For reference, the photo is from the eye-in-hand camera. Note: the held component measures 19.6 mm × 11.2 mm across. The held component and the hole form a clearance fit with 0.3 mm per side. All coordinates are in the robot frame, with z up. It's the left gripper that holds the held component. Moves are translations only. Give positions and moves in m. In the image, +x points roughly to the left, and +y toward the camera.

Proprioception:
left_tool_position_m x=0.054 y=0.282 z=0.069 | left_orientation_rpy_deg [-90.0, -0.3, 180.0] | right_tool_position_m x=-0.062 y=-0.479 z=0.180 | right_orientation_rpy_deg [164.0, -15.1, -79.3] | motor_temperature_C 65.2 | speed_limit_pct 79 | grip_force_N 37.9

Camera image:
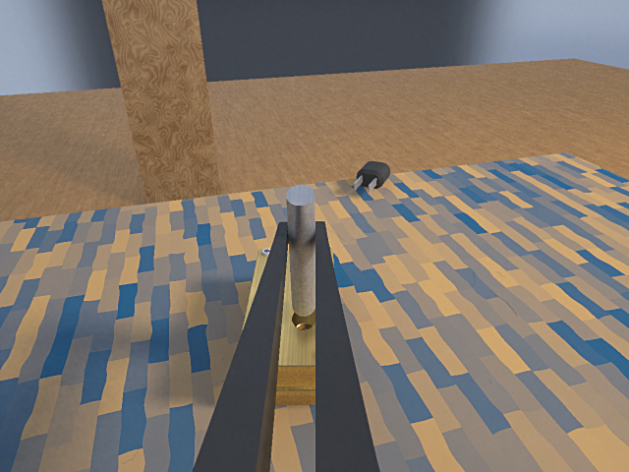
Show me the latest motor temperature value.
65.2 C

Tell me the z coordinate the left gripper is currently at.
0.069 m

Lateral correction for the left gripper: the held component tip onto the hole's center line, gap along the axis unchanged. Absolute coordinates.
x=0.054 y=0.282 z=0.069
